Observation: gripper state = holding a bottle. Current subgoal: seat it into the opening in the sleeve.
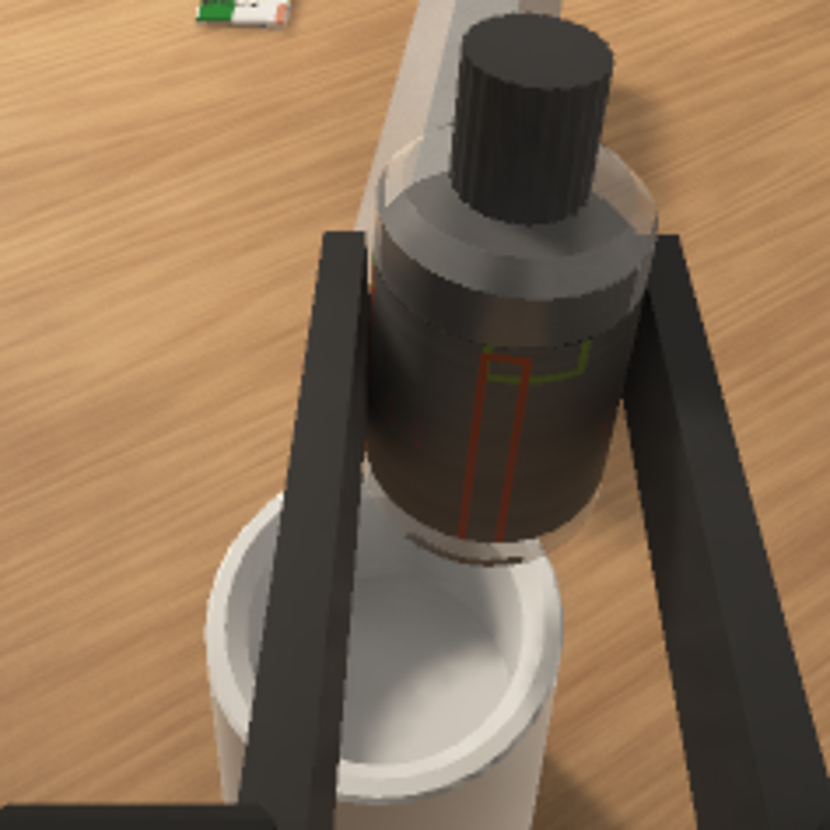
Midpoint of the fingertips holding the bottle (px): (497, 300)
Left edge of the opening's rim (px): (249, 594)
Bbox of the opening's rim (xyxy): [246, 485, 524, 752]
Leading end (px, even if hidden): (479, 470)
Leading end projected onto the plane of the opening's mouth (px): (470, 571)

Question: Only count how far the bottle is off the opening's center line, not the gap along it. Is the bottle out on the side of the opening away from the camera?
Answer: Yes

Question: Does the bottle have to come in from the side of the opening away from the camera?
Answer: Yes
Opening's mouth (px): (386, 603)

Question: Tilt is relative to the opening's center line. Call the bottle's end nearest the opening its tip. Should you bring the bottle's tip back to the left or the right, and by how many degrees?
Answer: The right, 2°

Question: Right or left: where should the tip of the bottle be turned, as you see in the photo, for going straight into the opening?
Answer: right

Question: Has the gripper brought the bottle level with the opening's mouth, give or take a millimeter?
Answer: No
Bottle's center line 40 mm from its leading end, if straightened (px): (512, 123)
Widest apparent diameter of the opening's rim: 280 px
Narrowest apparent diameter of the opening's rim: 266 px
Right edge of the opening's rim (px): (525, 613)
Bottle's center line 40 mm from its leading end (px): (527, 124)

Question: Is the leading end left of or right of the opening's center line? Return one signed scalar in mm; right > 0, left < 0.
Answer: 8.3

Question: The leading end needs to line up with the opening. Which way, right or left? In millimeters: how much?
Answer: Left, 8.3 mm
